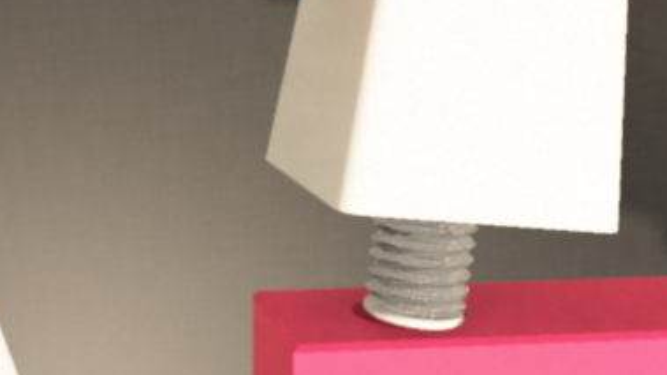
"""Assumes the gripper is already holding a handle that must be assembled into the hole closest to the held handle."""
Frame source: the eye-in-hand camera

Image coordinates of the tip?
(412, 315)
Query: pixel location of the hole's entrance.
(408, 311)
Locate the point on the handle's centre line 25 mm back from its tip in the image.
(446, 61)
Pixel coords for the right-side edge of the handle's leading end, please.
(462, 322)
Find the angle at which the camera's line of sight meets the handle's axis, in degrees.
76°
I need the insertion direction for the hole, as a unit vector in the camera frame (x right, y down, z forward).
[0.02, 0.99, 0.14]
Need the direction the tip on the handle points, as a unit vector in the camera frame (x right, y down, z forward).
[-0.10, 0.99, 0.13]
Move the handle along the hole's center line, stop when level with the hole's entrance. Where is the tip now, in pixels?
(412, 321)
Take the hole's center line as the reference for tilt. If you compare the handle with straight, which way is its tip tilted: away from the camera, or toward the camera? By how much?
Toward the camera, 2 degrees
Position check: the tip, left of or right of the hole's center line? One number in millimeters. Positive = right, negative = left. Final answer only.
0.4
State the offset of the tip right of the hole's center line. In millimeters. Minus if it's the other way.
0.4
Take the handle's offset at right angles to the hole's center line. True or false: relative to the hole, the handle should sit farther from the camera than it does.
True
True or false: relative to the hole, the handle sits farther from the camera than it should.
False
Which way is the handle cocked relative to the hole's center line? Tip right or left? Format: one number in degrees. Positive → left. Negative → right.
6
